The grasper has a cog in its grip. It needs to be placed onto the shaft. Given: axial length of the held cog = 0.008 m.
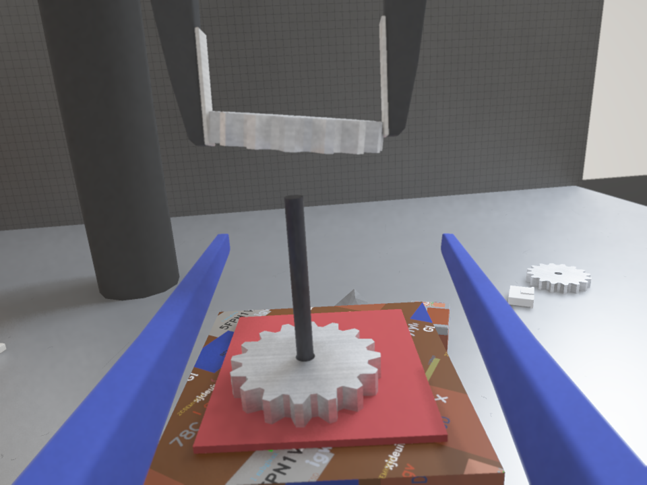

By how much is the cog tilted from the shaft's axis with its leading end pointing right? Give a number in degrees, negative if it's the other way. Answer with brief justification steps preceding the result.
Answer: Leading end at (296, 145)
10 mm back along its center line: (297, 109)
If it were straight, that would be at (293, 109)
The difference has a component of 4.0 px right
At about 3.49 px/mm, that's 4.0 / 3.49 = 1.1 mm
Its back end leans asin(1.1 / 10) = 6° that way, so its leading end points left
Answer: -6
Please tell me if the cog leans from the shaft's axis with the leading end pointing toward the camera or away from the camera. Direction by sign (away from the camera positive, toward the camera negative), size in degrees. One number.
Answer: -2
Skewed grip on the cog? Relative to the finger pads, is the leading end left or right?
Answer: left
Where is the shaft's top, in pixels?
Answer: (293, 196)
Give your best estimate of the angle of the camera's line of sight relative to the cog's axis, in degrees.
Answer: 86 degrees
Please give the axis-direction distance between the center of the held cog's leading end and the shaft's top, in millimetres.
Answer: 14.8 mm
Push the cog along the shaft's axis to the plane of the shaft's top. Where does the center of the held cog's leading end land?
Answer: (299, 195)
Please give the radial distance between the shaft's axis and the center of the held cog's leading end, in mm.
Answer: 2.7 mm
